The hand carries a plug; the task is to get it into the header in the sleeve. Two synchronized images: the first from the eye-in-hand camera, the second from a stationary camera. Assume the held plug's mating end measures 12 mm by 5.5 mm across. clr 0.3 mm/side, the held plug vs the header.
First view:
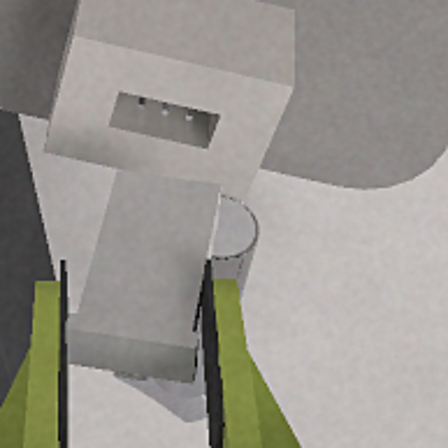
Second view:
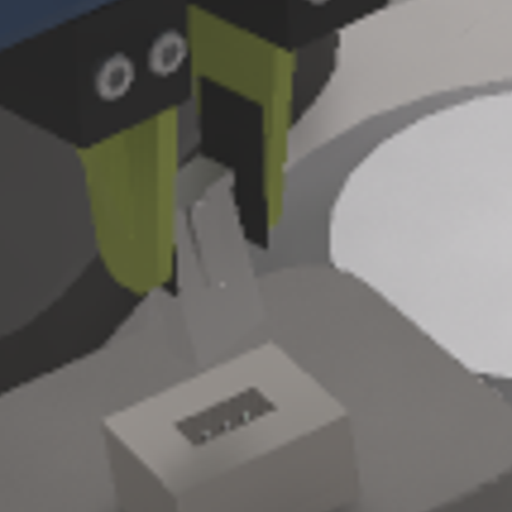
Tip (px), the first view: (168, 192)
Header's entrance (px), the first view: (163, 120)
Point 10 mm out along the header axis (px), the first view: (157, 180)
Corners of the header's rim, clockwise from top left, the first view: (118, 91), (220, 115), (207, 149), (108, 126)
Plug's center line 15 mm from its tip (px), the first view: (145, 289)
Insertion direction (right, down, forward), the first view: [0.11, -0.71, 0.69]
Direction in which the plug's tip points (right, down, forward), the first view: [0.20, -0.69, 0.70]
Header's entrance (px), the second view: (224, 416)
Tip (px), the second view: (219, 338)
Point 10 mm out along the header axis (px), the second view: (214, 356)
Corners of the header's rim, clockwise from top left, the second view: (171, 424), (253, 386), (277, 408), (195, 447)
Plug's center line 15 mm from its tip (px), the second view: (193, 248)
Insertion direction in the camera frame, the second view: [0.10, 0.75, 0.65]
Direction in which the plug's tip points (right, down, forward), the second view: [0.18, 0.71, 0.68]
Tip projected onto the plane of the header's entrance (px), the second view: (231, 410)
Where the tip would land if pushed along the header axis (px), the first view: (176, 120)
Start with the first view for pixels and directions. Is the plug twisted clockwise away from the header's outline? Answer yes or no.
No
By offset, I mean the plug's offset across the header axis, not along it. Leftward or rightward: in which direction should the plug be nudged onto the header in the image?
Leftward
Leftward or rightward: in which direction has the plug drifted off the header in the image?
Rightward
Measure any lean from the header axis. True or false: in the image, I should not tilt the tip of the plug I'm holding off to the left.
False
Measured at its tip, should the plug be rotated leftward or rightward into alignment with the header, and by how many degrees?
Leftward, 5°
